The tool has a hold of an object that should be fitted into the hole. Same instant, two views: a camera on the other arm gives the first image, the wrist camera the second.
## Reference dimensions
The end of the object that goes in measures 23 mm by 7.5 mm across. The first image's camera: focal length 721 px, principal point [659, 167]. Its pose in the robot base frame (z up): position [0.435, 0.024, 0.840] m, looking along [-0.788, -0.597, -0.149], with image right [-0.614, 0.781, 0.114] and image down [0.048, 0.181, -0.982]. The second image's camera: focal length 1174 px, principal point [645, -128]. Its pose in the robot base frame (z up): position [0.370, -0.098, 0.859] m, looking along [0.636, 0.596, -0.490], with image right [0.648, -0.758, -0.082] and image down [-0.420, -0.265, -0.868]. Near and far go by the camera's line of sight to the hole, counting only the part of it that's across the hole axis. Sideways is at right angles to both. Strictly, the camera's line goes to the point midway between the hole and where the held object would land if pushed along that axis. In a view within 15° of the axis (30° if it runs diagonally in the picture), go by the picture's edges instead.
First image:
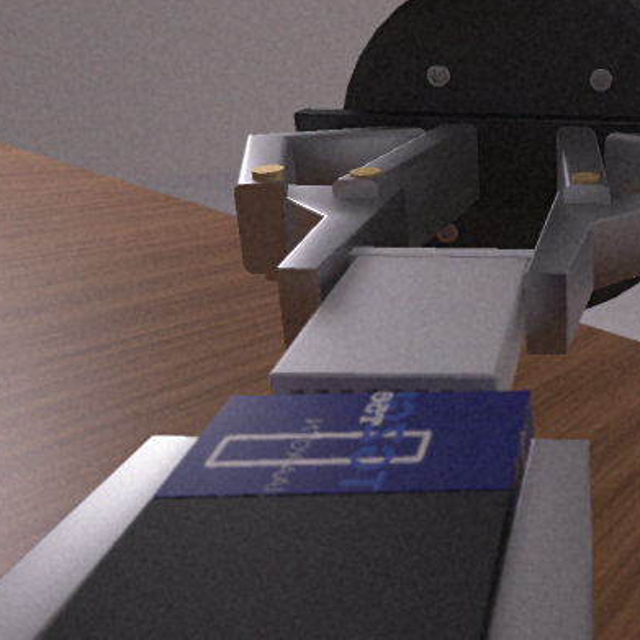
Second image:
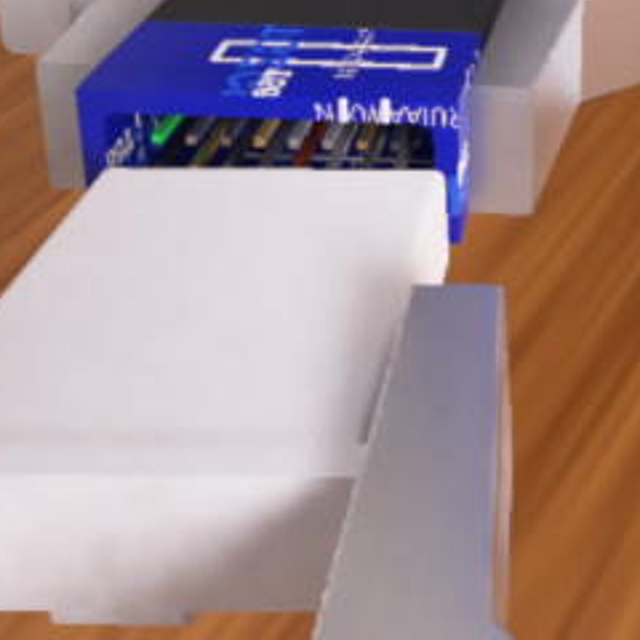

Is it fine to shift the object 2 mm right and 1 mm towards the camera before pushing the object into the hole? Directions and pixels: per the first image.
Yes. It's already straight, so go ahead.
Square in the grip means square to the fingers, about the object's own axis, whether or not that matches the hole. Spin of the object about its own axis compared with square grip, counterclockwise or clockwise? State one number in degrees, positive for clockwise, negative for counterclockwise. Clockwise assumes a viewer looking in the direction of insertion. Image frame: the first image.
0
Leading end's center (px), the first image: [386, 405]
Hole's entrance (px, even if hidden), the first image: [390, 443]
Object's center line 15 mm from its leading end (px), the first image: [425, 322]
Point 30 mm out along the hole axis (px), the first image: [460, 281]
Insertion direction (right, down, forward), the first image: [0.03, 0.36, -0.93]
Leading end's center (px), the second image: [278, 215]
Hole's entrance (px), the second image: [271, 168]
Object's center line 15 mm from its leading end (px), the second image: [197, 369]
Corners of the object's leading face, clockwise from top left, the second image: [102, 166], [444, 168], [449, 264], [115, 262]
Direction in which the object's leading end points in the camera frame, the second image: [0.00, -0.29, 0.96]
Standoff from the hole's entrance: 6 mm
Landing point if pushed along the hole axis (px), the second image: [301, 171]
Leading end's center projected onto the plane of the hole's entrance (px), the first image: [367, 445]
